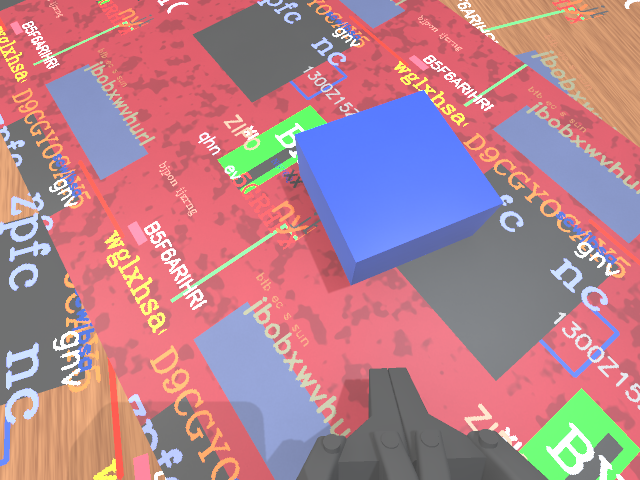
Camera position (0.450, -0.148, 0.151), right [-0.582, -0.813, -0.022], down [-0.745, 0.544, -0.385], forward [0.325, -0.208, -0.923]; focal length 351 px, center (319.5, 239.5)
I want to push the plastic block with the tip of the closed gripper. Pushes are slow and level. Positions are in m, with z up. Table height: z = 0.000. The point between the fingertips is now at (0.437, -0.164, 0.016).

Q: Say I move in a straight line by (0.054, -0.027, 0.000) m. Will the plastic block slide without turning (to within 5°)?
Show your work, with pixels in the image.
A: The push goes from (386, 391) to (353, 234).
In the image, it goes mostly up.
The center of mass is at (387, 187).
The push's line passes left of the center of mass.
Pushing up, left of the center of mass, turns it clockwise.
Answer: No

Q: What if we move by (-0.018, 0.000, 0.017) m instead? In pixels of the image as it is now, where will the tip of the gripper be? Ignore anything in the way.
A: (436, 446)

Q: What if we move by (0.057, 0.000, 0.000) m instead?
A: (295, 265)
